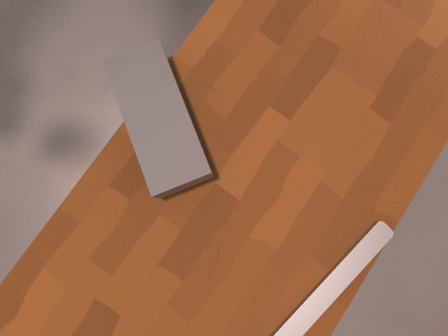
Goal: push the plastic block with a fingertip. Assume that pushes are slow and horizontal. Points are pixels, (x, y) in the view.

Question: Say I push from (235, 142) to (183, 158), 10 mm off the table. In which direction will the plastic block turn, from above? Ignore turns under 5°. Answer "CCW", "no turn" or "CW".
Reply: CW
